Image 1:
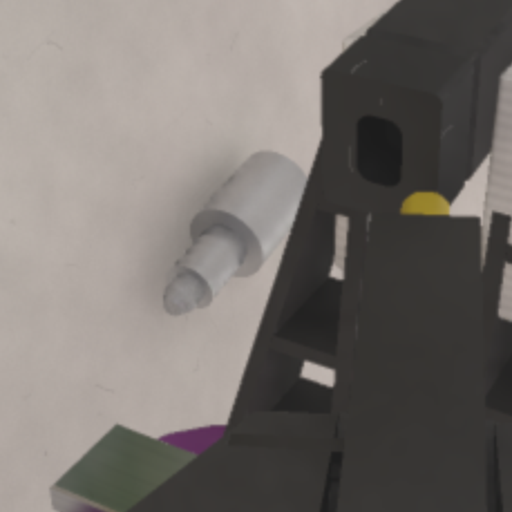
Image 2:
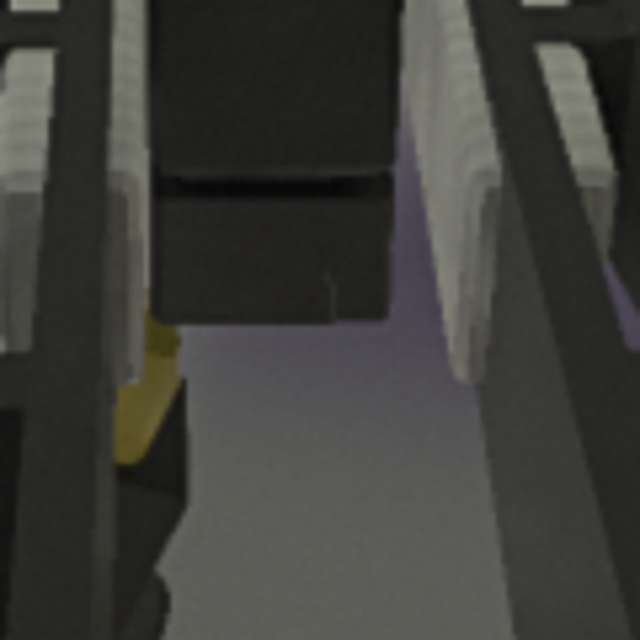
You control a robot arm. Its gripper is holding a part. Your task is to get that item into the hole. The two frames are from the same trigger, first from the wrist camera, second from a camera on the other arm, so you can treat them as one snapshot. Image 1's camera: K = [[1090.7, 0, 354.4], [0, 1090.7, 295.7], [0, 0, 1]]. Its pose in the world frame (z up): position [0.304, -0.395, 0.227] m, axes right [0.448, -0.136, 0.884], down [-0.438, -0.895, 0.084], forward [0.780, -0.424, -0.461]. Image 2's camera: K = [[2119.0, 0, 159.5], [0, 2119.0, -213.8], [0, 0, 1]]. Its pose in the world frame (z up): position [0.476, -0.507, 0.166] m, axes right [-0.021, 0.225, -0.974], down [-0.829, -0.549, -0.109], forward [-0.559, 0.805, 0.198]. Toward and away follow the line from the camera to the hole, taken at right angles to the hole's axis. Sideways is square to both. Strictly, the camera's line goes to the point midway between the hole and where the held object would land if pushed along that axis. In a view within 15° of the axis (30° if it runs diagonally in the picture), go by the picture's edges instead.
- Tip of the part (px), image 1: [425, 215]
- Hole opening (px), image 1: [379, 151]
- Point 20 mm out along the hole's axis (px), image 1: [274, 268]
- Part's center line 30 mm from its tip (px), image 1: [414, 458]
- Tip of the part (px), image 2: [151, 320]
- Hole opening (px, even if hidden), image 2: [264, 234]
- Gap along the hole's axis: 3 mm
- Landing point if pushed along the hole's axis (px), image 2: [150, 279]
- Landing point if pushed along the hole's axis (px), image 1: [436, 200]
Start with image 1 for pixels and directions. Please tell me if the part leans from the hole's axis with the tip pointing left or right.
Left
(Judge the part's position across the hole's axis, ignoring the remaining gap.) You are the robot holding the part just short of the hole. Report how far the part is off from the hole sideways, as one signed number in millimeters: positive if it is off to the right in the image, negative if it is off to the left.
+7 mm
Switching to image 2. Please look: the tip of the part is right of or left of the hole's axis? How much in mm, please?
Left, 6 mm
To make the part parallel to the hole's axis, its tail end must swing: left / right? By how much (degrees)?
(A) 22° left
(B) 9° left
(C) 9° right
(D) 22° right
D
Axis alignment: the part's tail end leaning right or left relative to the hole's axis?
Left
